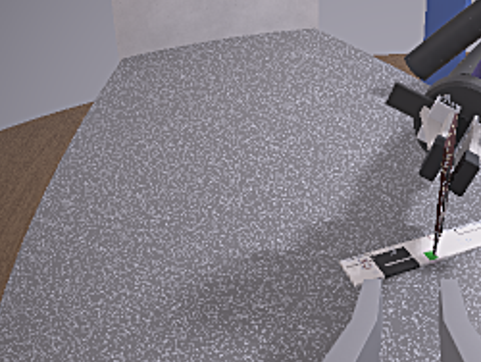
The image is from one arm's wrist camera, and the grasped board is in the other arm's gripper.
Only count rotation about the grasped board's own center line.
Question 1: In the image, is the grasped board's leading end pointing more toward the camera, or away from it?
Toward
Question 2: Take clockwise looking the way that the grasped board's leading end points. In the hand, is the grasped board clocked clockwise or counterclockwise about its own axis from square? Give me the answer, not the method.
Clockwise
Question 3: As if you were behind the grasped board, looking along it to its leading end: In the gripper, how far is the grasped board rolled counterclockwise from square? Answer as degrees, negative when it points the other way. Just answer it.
-22
